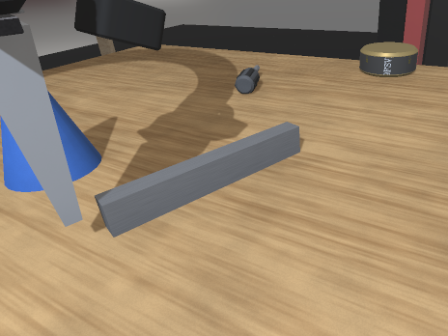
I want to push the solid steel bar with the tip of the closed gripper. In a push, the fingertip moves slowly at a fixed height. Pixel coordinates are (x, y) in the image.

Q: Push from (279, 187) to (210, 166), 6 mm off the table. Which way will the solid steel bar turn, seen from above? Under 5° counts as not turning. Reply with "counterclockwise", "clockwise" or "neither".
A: counterclockwise
